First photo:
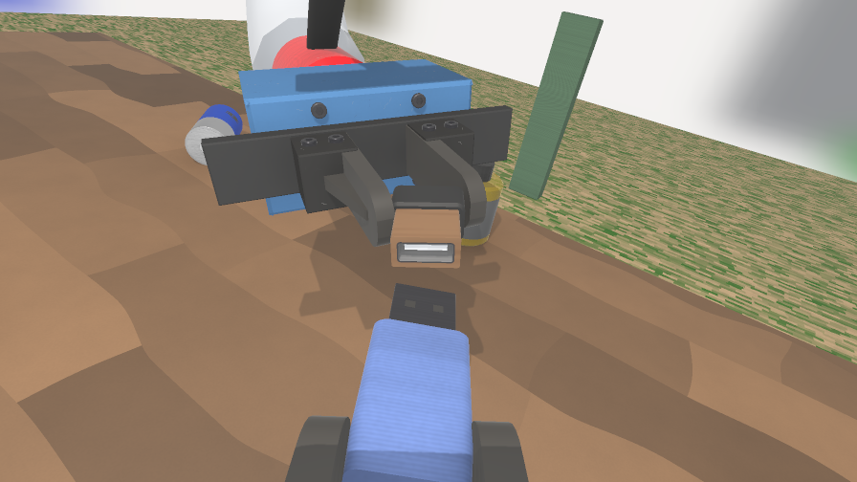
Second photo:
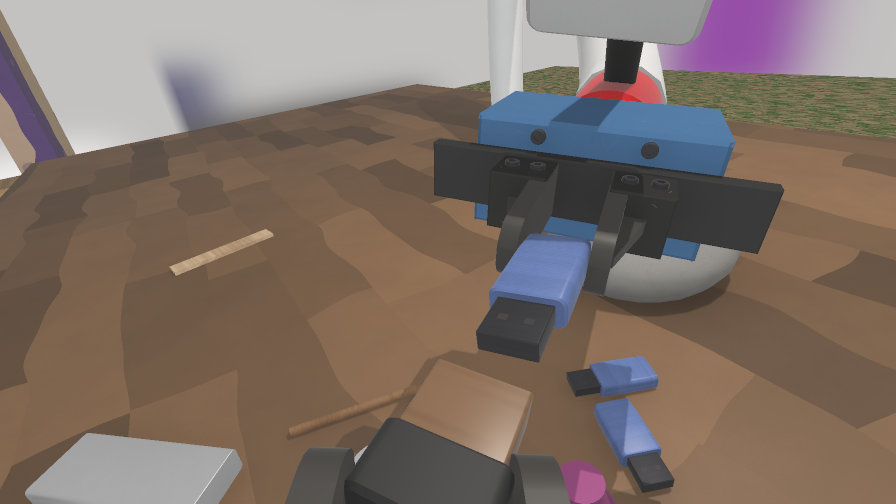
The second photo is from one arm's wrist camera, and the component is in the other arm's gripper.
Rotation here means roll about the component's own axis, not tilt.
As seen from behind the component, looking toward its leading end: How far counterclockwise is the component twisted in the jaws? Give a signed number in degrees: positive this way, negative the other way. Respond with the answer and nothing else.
-8
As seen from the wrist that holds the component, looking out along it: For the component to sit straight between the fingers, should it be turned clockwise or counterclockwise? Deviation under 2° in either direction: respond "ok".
counterclockwise
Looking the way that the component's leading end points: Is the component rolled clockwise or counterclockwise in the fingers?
clockwise
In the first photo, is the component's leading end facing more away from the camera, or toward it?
away
